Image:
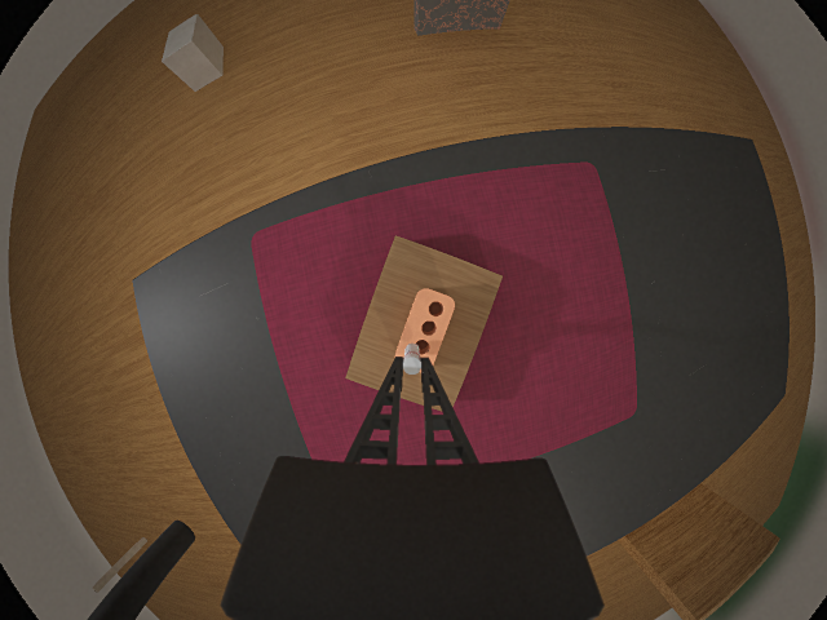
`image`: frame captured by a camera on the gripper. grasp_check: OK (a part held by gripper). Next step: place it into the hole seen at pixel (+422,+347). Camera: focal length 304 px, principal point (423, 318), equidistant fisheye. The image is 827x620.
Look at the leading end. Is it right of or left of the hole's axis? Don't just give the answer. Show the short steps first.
Leading end at (412, 350), hole at (422, 347)
Gap along the axis ≈ 6.4 mm
Pushed straight in, it lands at (412, 348)
Its miss has a component of 9.8 px left
Scale that way ≈ 1.29 px/mm
Offset = 9.8 / 1.29 = 7.6 mm
So: left
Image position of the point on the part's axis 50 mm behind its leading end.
(412, 365)
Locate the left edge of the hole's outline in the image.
(414, 347)
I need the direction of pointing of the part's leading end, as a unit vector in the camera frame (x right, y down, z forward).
[-0.04, -0.08, 1.00]
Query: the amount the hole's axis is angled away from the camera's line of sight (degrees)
10 degrees
